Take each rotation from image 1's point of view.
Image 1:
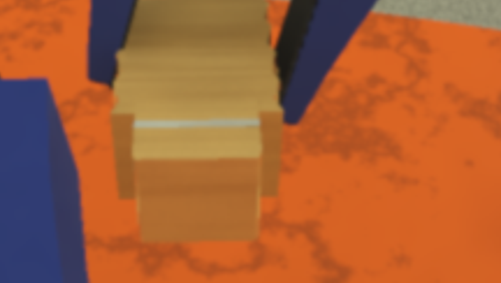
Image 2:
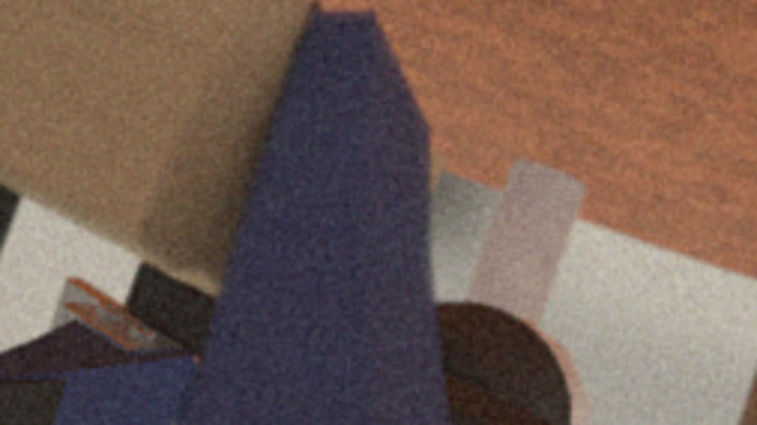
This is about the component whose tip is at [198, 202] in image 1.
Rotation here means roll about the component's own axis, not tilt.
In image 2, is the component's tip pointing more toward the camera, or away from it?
away
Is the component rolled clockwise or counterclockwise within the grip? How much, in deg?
counterclockwise, 18 degrees
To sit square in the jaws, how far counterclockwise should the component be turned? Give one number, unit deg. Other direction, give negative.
-18
